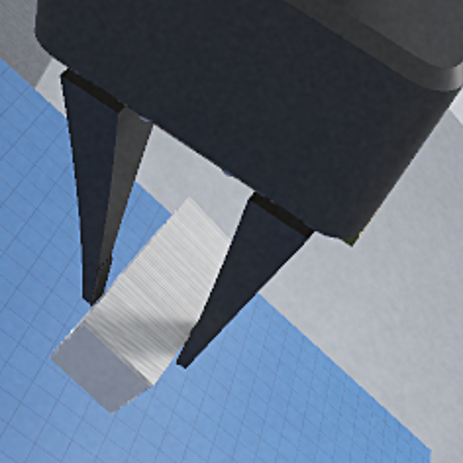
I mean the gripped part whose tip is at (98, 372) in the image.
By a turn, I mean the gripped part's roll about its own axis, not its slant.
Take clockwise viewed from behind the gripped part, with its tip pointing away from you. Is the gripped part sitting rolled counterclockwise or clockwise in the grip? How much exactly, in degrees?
Counterclockwise, 18.3°
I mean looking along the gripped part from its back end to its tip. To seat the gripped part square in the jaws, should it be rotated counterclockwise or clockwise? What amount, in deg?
Clockwise, 18.3°
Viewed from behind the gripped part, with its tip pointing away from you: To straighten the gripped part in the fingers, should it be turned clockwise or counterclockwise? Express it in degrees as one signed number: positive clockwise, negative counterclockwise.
18.3
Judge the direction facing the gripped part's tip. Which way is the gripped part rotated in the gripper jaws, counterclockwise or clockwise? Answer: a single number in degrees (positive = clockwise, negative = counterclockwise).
18.3
